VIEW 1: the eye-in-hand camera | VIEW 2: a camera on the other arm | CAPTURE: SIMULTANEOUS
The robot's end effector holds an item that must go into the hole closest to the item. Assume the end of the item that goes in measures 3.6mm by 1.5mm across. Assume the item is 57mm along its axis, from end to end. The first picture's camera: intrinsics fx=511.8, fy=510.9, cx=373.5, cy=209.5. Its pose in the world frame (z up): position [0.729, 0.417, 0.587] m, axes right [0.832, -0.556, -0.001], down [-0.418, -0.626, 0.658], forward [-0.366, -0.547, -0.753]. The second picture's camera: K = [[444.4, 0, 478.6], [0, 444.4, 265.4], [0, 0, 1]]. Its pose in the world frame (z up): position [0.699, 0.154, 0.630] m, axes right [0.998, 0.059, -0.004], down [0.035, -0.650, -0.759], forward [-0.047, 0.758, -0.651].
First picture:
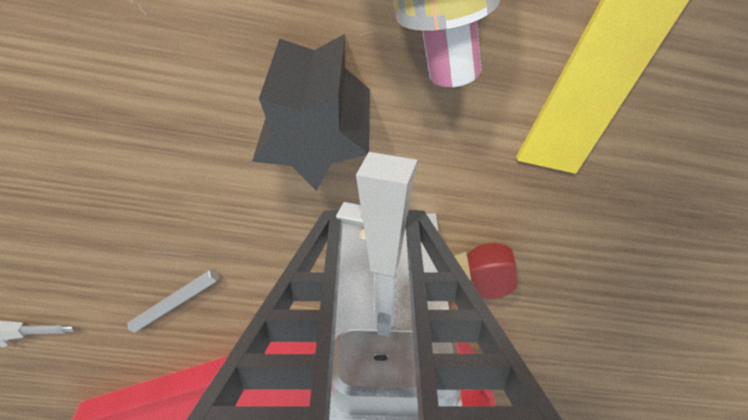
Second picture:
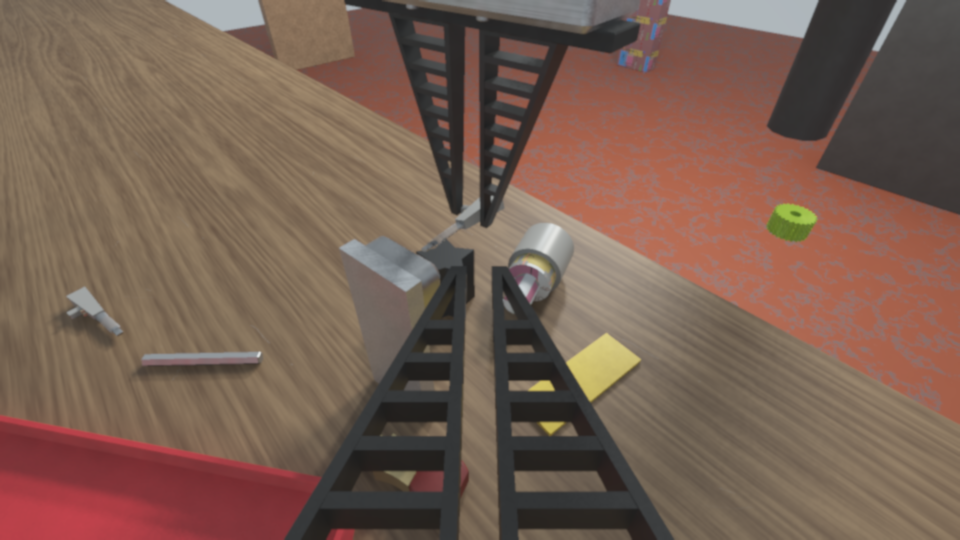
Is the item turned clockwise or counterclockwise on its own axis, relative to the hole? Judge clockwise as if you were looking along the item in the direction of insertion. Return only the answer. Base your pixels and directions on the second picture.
clockwise
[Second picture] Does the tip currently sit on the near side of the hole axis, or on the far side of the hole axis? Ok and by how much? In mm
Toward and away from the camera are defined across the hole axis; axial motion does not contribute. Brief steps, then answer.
The second picture: tip at [423, 250], hole at [404, 262]
The first picture: tip at [383, 333], hole at [380, 357]
Let g be the gap along the axis, d the offset away from the second picture's camera, and s the offset downward in the second picture
s ≈ 0.1 mm
In the second picture it looks 10.5 mm out along the axis: 0.88 g - 0.47 d = 10.5
In the first picture it looks 6.5 mm out along the axis: 0.54 g + 0.54 d + 0.64 s = 6.5
Solving: g = 11.9 mm, d = 0.0 mm
Answer: 0.0 mm
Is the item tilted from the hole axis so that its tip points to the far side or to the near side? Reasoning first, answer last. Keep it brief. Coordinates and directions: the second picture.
Tip at [423, 250]
30 mm back along its center line: [464, 221]
If it were straight, that would be at [466, 221]
The difference has a component of 2.1 px to the far side
At about 1.19 px/mm, that's 2.1 / 1.19 = 1.8 mm
Its tail end leans asin(1.8 / 30) = 3° that way, so its tip points to the near side
Answer: near side
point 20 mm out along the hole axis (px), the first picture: [385, 316]
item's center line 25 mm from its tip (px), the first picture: [385, 272]
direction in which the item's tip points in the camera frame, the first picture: [0.00, 0.77, 0.64]
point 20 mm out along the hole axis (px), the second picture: [435, 241]
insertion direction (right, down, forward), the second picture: [-0.65, 0.50, -0.58]
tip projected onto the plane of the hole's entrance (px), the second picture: [404, 262]
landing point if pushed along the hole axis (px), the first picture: [381, 357]
